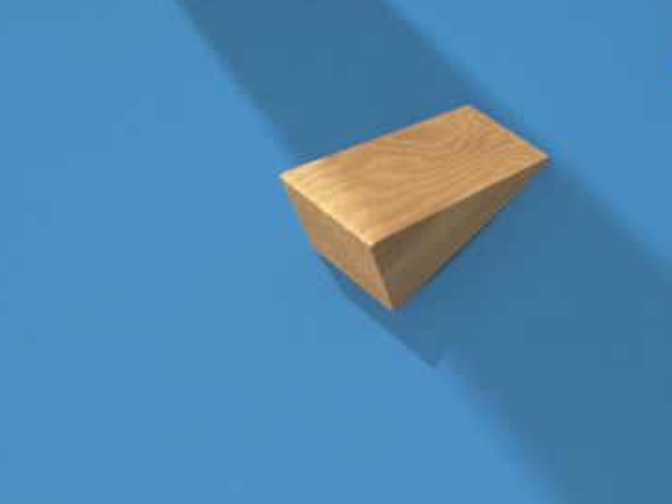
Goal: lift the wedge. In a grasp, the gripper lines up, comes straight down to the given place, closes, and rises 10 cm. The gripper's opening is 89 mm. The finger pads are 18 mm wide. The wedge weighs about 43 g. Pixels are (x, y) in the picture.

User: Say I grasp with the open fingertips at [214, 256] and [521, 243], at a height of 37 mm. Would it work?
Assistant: No
